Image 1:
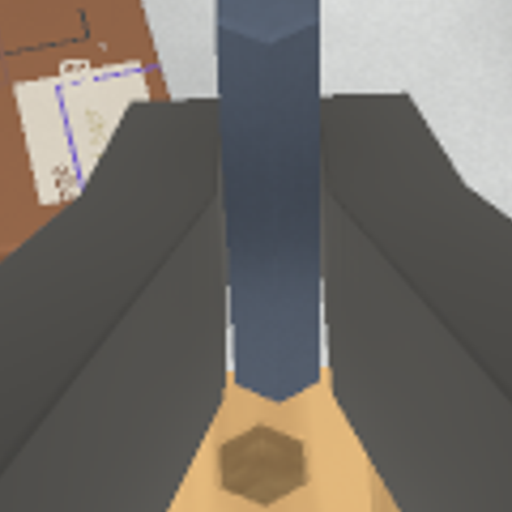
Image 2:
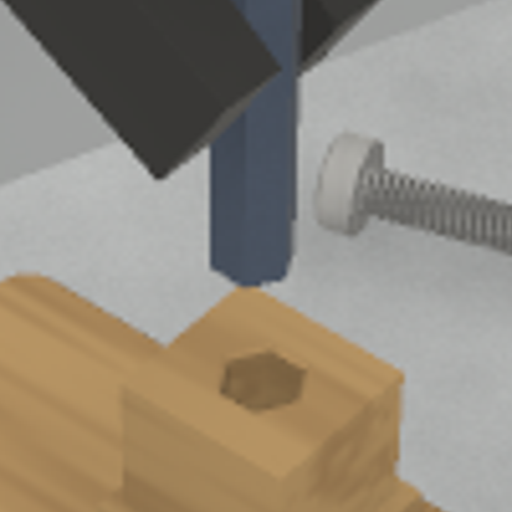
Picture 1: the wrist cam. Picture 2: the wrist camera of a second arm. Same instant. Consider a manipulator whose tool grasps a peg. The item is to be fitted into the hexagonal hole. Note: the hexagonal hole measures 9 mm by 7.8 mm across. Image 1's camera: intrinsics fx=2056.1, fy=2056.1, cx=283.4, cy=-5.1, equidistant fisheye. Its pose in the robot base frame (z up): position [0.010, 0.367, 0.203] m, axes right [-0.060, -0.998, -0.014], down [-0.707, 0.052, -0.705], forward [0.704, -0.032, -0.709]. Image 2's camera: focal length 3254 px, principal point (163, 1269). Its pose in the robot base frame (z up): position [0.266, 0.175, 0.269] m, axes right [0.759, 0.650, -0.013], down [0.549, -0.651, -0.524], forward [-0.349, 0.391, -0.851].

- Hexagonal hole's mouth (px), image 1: (262, 461)
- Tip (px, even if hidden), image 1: (277, 366)
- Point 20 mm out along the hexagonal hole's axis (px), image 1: (257, 337)
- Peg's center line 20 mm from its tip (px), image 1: (273, 222)
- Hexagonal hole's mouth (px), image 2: (262, 378)
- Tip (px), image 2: (252, 262)
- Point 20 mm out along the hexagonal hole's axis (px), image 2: (265, 217)
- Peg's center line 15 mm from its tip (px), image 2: (254, 133)
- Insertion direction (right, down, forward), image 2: [0.01, 0.52, 0.85]
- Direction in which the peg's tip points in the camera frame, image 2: [0.01, 0.52, 0.85]
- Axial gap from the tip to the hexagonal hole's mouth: 16 mm
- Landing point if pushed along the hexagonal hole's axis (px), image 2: (251, 386)
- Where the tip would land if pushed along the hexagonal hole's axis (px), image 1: (280, 461)
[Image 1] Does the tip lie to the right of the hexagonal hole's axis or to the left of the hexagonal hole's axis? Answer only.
Right
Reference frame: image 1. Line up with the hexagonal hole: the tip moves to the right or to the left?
Left
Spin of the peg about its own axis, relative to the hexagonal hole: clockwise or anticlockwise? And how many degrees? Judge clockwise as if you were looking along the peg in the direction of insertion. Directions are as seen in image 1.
Clockwise, 2°
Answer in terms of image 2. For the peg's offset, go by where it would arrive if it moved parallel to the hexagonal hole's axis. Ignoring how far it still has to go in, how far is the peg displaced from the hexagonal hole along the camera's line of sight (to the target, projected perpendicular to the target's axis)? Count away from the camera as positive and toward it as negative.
-1 mm
